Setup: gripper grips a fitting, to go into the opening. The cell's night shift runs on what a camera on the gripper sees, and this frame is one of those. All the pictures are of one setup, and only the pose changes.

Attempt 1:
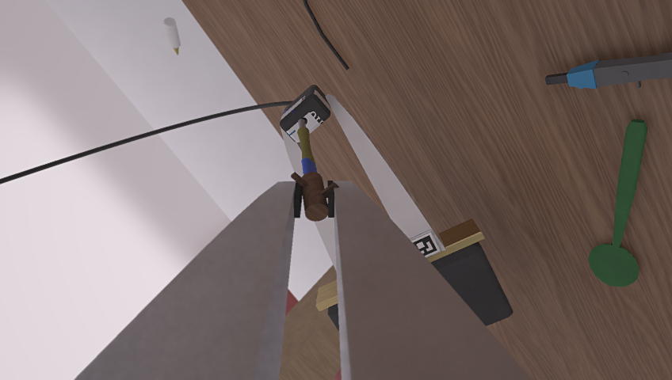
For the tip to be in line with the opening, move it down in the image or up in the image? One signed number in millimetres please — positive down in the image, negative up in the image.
4.3
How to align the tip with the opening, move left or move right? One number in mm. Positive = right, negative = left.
0.5
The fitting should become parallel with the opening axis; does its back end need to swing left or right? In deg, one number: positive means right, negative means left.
-7
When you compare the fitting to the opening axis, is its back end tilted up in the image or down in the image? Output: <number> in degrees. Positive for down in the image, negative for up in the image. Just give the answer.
14

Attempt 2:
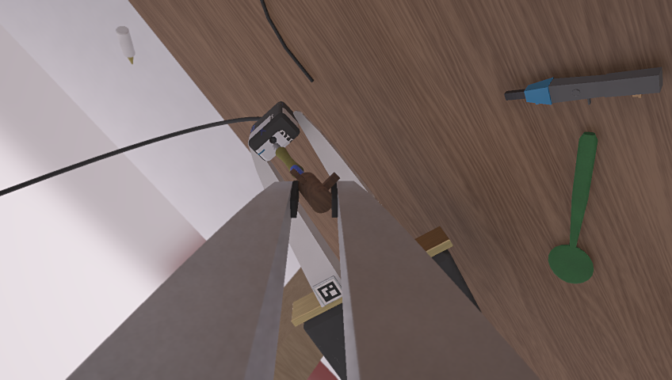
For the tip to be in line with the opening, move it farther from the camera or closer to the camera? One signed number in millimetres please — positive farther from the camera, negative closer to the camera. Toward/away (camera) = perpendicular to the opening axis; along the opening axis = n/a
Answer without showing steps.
0.7
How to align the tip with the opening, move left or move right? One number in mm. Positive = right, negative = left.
-1.5
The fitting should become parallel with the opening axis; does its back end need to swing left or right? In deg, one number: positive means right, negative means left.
-15

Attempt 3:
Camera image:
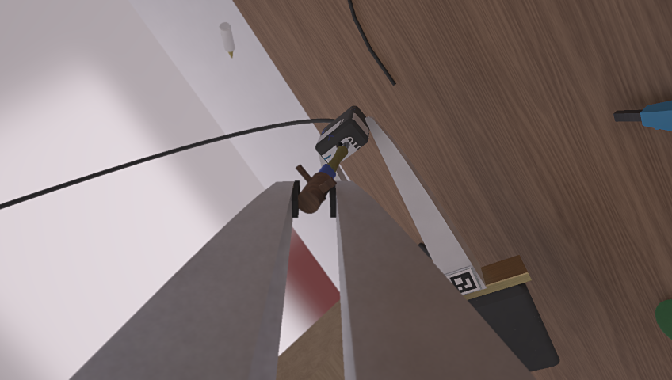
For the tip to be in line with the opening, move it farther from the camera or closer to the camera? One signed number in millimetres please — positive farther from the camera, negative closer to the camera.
2.0
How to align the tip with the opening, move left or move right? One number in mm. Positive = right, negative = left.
-3.3
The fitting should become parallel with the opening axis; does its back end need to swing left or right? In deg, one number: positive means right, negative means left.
7
